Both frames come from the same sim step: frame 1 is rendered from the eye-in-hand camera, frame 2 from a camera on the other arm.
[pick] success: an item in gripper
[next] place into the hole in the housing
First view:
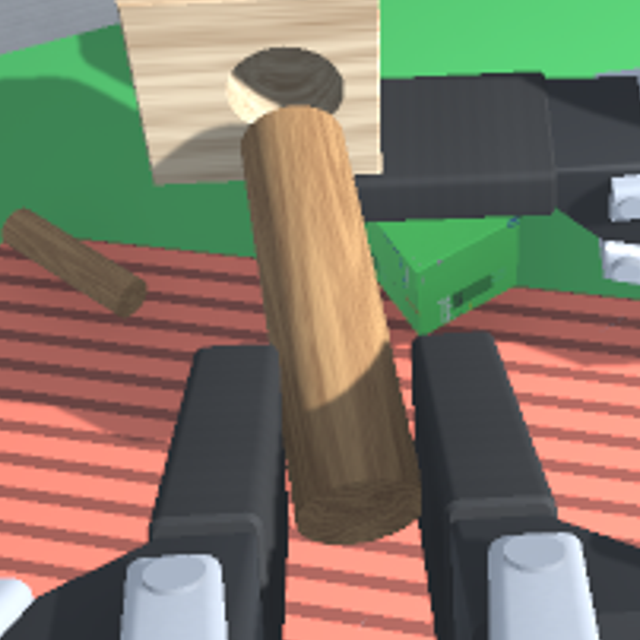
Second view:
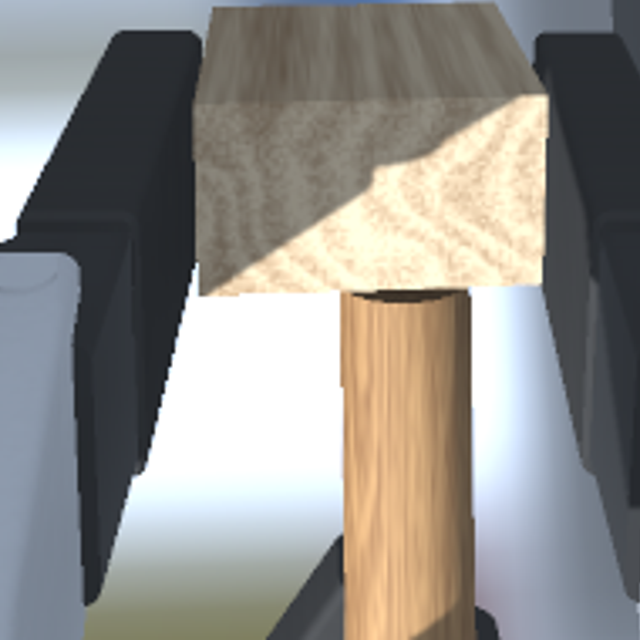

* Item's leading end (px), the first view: (292, 143)
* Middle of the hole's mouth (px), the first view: (285, 91)
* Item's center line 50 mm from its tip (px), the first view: (353, 473)
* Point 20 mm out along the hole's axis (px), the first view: (287, 202)
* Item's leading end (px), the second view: (404, 278)
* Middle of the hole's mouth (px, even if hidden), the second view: (357, 233)
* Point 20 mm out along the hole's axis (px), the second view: (357, 408)
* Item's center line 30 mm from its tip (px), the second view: (409, 554)
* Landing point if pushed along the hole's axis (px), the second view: (405, 234)
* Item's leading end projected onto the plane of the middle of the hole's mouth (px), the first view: (292, 117)
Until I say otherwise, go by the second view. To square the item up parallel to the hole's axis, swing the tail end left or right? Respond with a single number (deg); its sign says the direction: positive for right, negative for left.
-1.2
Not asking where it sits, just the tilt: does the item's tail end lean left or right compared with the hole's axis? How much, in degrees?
Right, 1.2 degrees
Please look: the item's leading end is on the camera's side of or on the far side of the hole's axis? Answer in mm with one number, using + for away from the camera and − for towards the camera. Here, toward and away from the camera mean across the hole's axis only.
0
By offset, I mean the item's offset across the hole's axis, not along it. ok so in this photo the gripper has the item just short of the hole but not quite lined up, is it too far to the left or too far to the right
too far to the right
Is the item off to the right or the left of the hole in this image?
The right
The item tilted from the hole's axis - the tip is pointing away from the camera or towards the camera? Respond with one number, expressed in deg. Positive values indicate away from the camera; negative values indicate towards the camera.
6.8
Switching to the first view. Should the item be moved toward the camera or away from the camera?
toward the camera
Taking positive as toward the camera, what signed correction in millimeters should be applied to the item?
+5 mm
